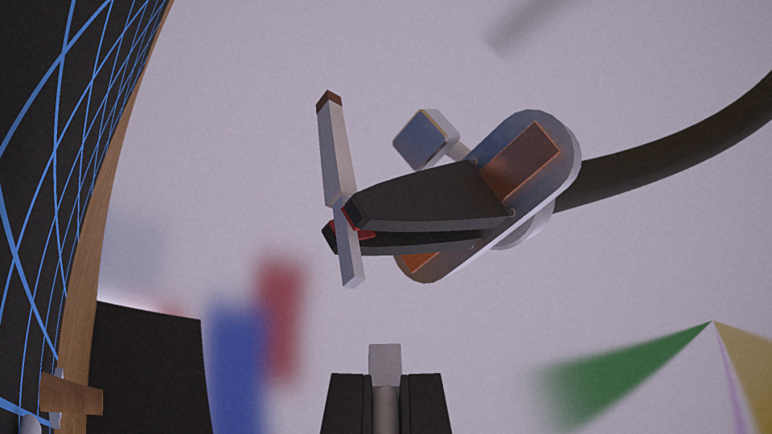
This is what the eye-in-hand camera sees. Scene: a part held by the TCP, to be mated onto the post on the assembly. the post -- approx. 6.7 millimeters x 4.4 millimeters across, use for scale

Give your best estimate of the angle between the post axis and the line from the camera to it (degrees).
59°
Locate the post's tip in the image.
(354, 283)
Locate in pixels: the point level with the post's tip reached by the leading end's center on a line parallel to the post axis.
(371, 281)
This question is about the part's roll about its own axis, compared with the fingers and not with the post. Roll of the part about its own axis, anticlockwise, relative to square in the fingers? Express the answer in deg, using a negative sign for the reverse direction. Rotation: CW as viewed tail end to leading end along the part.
1
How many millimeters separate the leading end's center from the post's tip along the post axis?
25.2 mm
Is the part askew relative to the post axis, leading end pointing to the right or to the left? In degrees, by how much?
right, 9°
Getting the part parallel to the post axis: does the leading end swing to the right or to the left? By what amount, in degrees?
left, 9°
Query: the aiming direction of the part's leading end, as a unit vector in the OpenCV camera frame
[-0.01, -0.63, 0.78]
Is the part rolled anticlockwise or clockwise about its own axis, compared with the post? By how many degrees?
anticlockwise, 39°
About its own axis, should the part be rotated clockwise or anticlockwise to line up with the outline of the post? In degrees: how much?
clockwise, 39°
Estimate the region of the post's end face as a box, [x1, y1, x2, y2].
[342, 276, 365, 289]
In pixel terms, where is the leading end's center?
(385, 353)
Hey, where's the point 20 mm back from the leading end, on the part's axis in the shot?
(385, 416)
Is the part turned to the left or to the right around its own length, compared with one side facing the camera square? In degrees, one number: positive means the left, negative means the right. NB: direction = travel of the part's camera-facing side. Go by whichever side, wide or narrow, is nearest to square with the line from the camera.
0
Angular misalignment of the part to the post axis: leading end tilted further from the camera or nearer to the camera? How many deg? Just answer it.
further, 11°
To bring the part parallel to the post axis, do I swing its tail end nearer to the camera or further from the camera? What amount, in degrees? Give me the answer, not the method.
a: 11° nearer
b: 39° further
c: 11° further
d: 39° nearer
c
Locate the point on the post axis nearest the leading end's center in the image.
(366, 355)
